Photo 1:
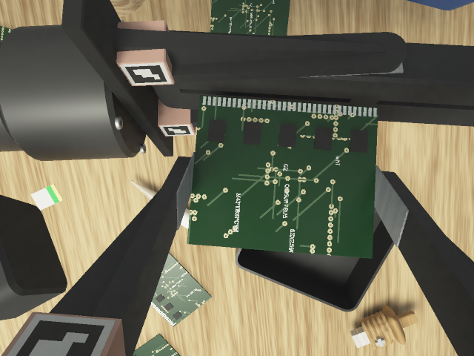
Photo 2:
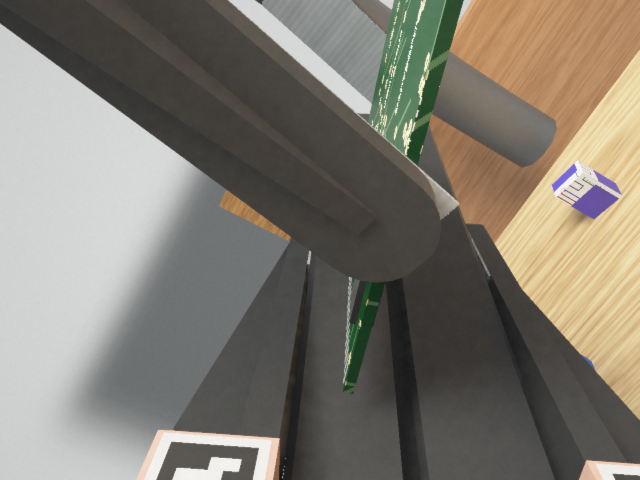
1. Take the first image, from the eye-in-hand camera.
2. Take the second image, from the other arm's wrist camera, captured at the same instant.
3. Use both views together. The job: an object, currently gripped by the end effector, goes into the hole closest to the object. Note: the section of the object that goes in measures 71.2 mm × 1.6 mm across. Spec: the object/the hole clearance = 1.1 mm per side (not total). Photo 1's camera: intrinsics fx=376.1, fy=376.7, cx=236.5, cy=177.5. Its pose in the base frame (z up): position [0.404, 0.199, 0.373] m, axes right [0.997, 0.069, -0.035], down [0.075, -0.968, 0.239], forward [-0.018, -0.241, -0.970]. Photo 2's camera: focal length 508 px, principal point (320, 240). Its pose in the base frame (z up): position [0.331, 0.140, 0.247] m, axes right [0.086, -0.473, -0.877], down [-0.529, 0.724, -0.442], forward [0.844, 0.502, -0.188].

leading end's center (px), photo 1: (288, 101)
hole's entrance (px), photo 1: (264, 95)
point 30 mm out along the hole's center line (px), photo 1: (260, 163)
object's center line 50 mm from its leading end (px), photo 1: (280, 227)
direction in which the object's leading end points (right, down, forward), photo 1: [0.08, -0.99, 0.10]
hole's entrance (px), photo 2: (398, 318)
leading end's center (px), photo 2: (353, 262)
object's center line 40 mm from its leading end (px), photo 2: (397, 72)
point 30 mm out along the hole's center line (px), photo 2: (418, 184)
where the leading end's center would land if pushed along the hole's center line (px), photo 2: (351, 286)
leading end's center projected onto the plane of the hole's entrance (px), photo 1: (289, 86)
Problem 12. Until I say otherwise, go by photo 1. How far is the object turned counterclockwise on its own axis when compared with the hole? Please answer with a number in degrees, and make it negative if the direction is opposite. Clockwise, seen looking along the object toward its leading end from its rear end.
-1.3
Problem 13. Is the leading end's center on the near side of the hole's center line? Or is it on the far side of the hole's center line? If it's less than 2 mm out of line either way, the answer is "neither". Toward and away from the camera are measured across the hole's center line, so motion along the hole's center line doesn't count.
near side
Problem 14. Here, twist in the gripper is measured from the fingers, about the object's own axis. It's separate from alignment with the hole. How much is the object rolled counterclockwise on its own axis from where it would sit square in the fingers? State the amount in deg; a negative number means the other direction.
0.0
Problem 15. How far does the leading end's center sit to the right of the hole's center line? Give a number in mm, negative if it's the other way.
+10
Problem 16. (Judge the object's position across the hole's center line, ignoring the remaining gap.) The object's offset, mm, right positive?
10 mm
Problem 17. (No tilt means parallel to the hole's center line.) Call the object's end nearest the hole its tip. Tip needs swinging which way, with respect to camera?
Away from the camera.
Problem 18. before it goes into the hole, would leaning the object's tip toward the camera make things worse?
yes
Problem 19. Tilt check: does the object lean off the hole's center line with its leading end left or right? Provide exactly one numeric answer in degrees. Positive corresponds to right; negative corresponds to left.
+0.5
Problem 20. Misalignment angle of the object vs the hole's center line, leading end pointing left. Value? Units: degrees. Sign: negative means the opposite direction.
-0.5
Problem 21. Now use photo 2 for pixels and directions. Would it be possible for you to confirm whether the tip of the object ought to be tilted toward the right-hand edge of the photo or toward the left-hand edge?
It ought to be tilted toward the right-hand edge.
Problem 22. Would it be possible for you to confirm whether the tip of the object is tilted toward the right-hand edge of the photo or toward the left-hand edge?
It is tilted toward the left-hand edge.
